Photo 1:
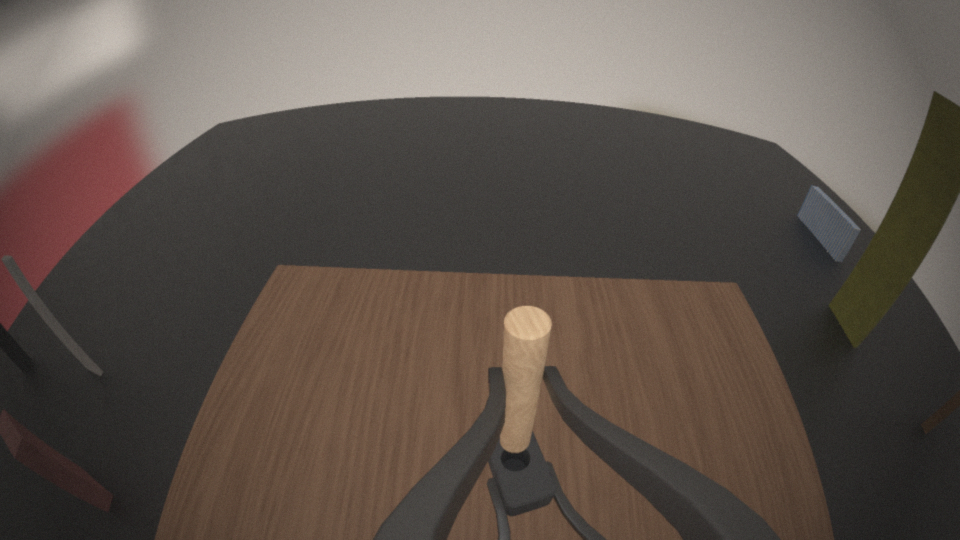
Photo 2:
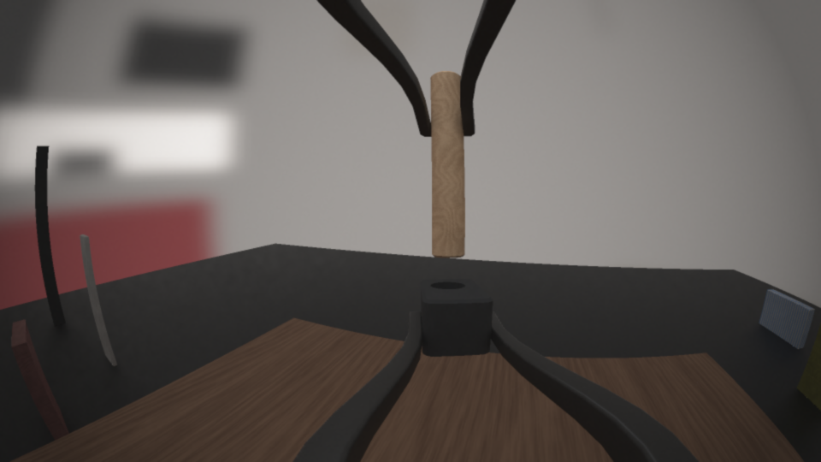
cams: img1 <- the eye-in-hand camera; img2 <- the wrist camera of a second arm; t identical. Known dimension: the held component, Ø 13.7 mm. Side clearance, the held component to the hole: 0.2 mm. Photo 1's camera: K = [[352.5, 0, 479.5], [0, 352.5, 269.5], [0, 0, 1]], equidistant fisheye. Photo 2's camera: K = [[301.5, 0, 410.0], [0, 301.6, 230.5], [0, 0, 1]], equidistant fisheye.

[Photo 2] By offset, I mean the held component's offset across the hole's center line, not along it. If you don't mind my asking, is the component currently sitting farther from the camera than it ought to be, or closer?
farther
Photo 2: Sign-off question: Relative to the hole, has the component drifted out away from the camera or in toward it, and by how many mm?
Out away from the camera, 4.7 mm
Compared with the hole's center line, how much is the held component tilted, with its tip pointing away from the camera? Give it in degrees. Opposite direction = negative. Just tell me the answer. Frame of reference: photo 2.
0
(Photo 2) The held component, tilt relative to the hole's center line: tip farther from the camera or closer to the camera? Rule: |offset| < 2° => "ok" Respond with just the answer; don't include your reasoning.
ok
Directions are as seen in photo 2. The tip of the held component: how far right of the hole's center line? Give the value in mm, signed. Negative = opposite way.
0.0
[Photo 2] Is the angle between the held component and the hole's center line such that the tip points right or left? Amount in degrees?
0°
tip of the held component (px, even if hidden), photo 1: (514, 440)
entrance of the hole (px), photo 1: (515, 458)
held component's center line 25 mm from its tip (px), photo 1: (518, 414)
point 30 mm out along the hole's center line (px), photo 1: (519, 430)
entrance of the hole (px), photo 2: (447, 285)
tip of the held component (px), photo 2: (448, 256)
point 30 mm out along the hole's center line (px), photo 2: (448, 210)
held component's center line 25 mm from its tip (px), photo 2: (448, 195)
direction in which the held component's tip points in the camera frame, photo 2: [0.00, 1.00, 0.03]
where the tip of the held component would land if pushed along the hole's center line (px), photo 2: (447, 283)
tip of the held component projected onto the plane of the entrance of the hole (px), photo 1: (513, 449)
